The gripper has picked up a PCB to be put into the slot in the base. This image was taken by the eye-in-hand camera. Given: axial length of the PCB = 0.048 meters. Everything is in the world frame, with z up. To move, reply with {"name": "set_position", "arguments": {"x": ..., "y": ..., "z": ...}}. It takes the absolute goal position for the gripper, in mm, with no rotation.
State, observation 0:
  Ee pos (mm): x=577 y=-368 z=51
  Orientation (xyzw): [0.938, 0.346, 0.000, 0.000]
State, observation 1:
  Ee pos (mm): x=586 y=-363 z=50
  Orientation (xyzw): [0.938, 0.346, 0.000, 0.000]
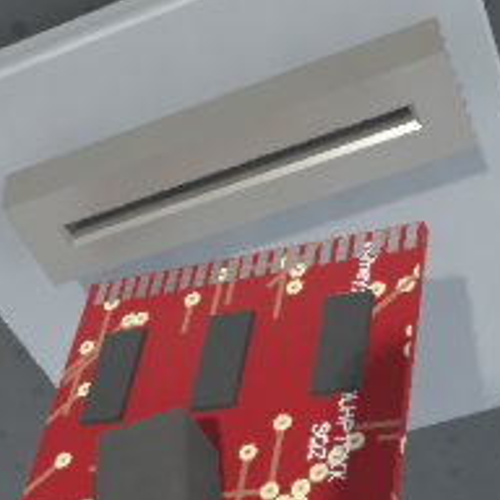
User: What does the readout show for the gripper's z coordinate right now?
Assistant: 50
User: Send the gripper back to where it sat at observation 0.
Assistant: {"name": "set_position", "arguments": {"x": 577, "y": -368, "z": 51}}
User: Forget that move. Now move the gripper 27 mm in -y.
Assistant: {"name": "set_position", "arguments": {"x": 586, "y": -390, "z": 50}}
